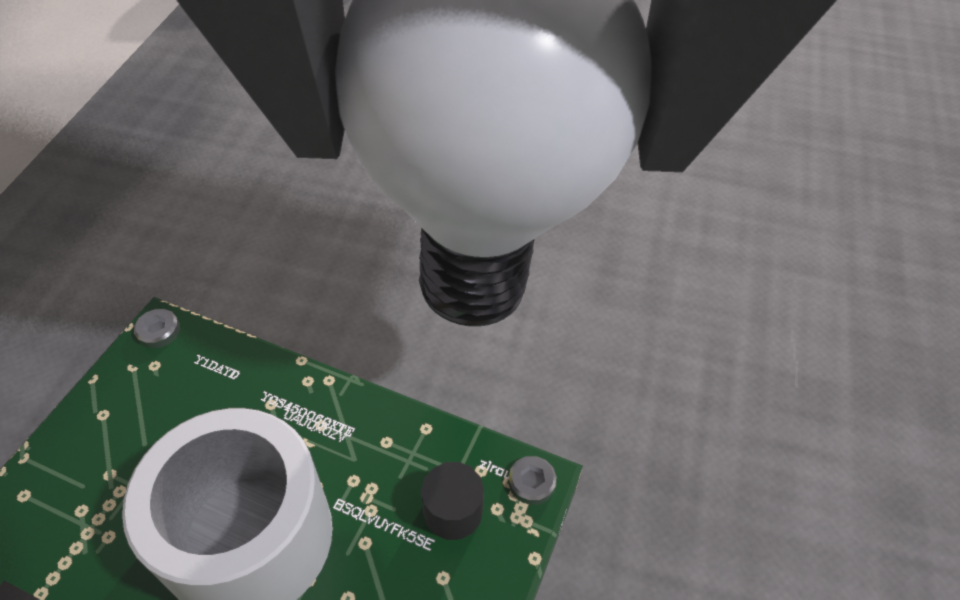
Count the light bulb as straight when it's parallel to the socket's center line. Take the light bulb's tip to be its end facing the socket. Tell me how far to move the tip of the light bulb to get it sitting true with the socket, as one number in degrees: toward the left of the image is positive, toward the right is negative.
-2.9°
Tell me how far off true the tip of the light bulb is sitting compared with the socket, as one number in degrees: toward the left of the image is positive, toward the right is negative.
2.9°
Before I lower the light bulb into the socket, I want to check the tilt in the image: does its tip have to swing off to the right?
Yes
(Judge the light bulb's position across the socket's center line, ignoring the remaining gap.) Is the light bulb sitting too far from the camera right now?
Yes
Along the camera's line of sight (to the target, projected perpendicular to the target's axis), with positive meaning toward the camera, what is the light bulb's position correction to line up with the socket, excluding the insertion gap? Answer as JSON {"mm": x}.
{"mm": 18.2}
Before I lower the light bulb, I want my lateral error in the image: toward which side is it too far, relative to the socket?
The right.
